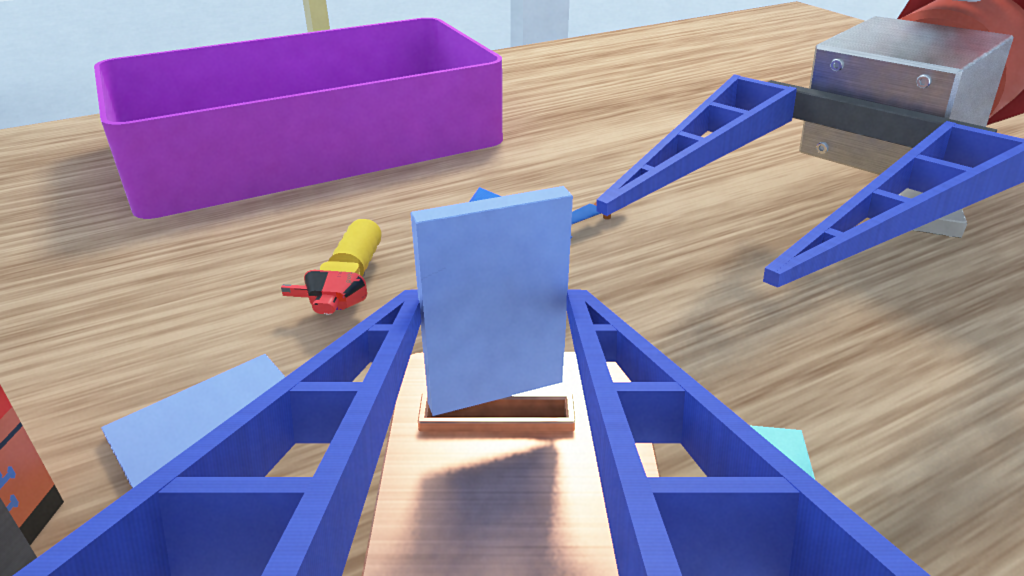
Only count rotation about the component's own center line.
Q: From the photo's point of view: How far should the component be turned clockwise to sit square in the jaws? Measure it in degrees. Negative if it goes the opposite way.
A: +19.9
